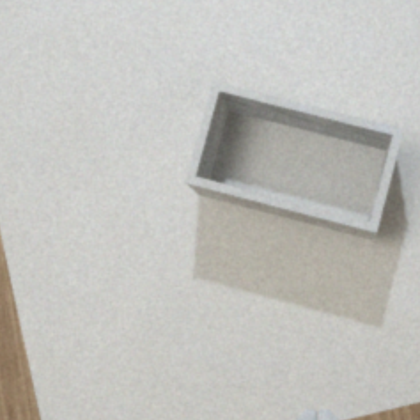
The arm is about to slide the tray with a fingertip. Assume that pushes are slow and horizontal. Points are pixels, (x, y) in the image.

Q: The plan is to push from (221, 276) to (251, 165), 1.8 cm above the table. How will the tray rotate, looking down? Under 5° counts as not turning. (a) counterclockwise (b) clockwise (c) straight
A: b
